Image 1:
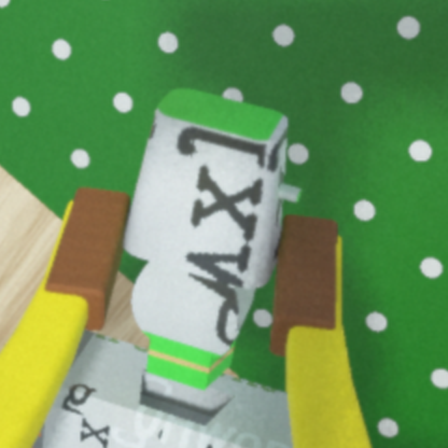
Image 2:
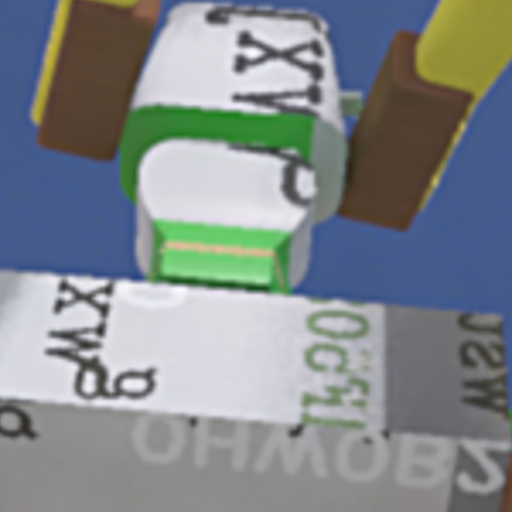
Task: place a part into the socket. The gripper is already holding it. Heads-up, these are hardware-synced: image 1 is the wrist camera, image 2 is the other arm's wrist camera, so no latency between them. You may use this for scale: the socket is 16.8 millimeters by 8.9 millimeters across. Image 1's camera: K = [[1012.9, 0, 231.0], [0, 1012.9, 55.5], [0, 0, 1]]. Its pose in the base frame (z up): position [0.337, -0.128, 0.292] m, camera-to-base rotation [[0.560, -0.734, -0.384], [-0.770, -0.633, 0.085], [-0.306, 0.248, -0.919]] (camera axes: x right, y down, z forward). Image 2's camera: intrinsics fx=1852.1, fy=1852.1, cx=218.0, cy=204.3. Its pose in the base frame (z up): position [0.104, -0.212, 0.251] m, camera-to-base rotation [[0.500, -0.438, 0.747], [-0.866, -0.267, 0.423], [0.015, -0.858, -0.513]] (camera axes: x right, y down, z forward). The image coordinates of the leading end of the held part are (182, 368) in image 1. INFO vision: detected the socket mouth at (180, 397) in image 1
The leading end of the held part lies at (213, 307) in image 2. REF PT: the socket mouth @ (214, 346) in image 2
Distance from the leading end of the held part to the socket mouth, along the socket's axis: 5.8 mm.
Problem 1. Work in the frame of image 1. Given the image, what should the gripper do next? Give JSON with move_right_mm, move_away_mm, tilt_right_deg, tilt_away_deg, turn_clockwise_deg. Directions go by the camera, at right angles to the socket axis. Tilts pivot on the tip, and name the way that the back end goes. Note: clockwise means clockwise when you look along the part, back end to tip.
{"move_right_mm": 0.5, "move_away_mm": -0.2, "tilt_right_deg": 0, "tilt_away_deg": 0, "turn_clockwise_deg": 0}
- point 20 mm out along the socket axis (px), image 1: (196, 300)
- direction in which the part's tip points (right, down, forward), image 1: [-0.14, 0.91, 0.39]
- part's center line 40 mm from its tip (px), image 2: (241, 83)
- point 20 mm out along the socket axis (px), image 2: (229, 218)
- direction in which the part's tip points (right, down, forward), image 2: [-0.08, 0.58, -0.81]
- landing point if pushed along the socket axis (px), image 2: (208, 347)
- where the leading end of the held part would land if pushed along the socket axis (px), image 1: (178, 396)
